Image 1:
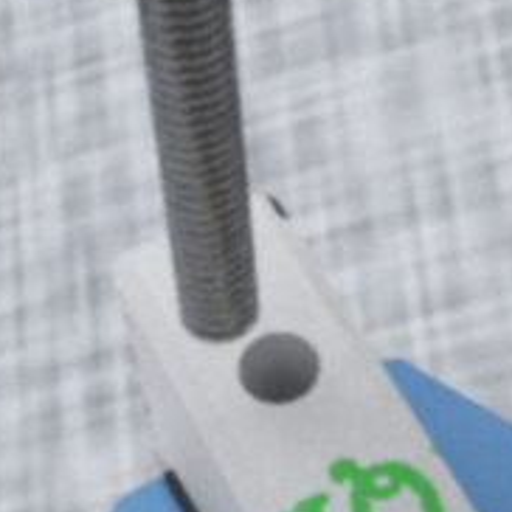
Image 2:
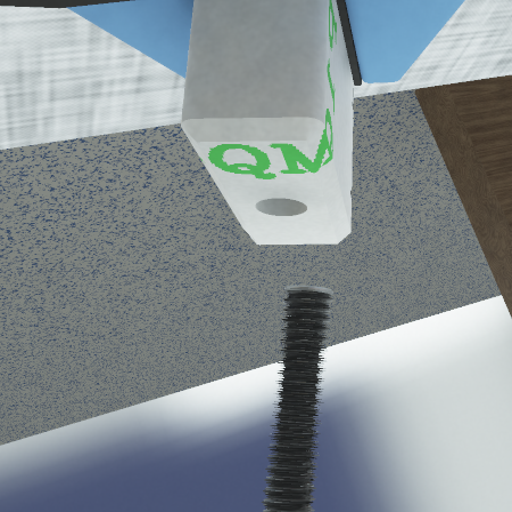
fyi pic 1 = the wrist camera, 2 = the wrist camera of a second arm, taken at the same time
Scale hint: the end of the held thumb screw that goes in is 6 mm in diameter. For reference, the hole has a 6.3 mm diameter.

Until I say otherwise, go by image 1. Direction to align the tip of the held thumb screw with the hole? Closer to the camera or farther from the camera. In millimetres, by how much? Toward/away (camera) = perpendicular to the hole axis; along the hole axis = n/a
0.6 mm farther
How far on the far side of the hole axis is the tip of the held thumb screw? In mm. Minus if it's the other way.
-0.6
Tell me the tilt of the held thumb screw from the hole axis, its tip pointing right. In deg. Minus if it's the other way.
-1.8
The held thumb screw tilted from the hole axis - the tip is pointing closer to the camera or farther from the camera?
Closer
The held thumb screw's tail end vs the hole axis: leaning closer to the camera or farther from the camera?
Farther
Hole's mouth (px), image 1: (278,367)
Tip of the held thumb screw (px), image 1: (219,314)
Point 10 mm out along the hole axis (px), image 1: (269,298)
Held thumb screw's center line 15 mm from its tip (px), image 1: (203,170)
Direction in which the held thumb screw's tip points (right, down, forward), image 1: [0.01, 0.71, 0.70]
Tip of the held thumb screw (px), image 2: (309,288)
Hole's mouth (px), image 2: (281,207)
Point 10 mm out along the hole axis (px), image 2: (277,287)
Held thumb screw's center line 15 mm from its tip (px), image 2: (296,420)
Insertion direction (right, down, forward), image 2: [-0.01, -0.92, 0.38]
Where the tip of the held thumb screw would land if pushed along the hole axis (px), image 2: (312,208)
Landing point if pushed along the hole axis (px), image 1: (231,382)
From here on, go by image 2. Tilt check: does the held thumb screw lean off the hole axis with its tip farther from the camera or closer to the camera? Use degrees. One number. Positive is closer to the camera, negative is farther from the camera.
7.8
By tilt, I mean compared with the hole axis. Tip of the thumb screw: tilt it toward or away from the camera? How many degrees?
Away, 7.8°
